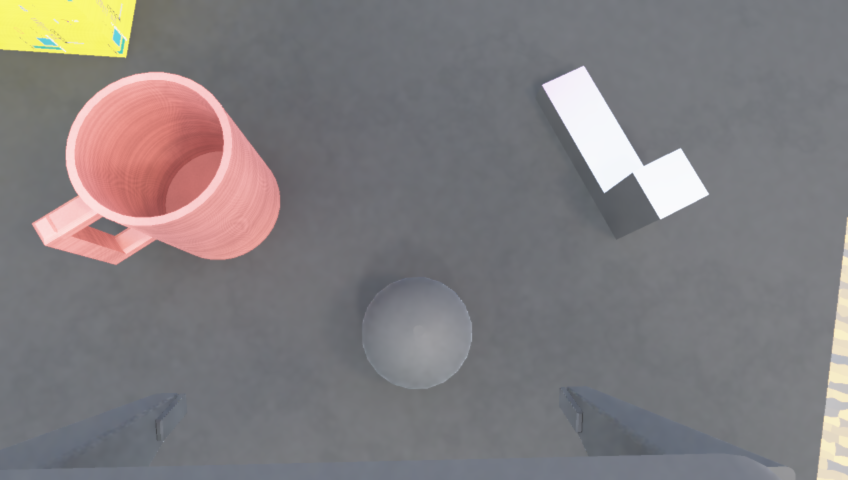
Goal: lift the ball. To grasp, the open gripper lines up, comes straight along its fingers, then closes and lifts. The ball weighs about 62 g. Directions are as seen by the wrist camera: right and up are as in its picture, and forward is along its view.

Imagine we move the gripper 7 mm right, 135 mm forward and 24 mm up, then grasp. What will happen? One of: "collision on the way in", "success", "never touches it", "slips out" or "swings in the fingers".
slips out

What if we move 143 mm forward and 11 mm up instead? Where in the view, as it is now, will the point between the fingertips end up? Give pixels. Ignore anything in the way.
(399, 301)

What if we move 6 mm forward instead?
(377, 394)

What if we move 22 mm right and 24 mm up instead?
(453, 316)
